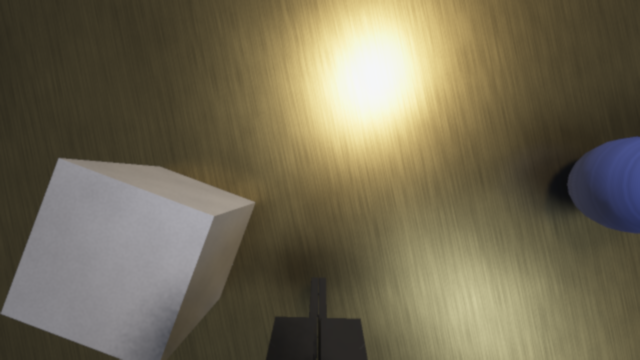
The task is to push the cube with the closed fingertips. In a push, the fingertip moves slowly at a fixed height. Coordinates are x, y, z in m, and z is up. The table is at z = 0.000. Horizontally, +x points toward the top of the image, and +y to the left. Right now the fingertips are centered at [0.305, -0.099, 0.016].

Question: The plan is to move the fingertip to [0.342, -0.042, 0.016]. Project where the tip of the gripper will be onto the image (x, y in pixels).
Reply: [190, 214]

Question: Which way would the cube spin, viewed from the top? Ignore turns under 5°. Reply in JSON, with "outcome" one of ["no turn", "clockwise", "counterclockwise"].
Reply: {"outcome": "counterclockwise"}
